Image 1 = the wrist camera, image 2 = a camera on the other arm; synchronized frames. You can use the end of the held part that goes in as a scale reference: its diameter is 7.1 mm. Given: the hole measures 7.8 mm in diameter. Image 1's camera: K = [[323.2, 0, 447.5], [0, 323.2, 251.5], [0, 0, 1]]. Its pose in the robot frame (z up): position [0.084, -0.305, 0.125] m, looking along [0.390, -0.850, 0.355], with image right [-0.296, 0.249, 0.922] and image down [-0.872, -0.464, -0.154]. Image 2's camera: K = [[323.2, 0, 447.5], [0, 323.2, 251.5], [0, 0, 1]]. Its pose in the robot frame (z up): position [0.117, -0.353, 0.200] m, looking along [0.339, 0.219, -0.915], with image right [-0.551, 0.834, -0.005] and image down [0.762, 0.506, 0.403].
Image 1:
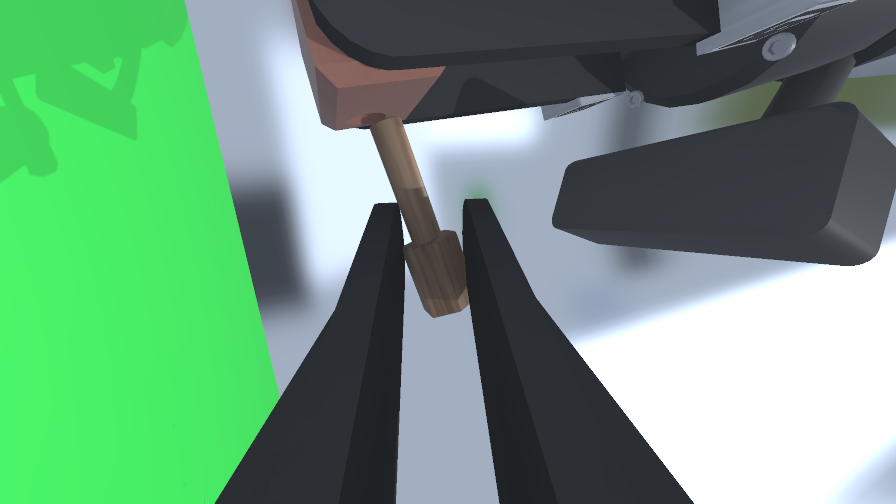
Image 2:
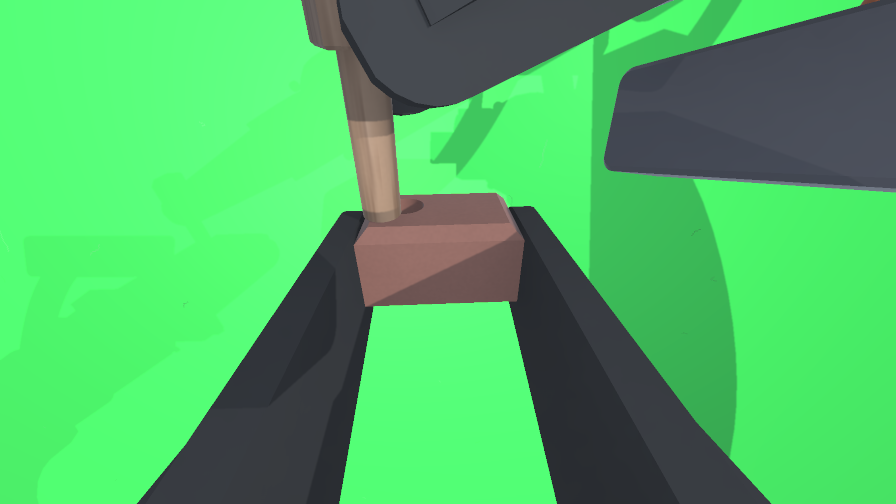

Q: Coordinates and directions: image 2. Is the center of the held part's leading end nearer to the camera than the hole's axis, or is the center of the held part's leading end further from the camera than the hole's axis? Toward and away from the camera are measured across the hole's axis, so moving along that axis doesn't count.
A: Nearer
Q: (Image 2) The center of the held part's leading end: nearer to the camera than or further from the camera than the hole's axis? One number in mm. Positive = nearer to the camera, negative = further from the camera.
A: 3.6
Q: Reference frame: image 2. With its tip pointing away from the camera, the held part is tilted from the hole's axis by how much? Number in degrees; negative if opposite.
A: 6
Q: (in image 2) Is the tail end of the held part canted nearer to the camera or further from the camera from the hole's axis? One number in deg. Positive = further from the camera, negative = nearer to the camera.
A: -6
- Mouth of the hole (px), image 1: (366, 119)
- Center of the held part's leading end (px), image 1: (385, 123)
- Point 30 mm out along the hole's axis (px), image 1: (404, 262)
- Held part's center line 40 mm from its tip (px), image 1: (446, 291)
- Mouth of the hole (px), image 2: (404, 205)
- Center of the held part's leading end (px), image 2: (382, 212)
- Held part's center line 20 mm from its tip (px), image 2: (367, 96)
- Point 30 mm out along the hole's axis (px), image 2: (388, 22)
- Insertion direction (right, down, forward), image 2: [0.01, 0.86, 0.52]
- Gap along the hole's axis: 0.5 mm
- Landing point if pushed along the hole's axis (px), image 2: (382, 215)
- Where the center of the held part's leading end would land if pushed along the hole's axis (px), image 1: (384, 120)
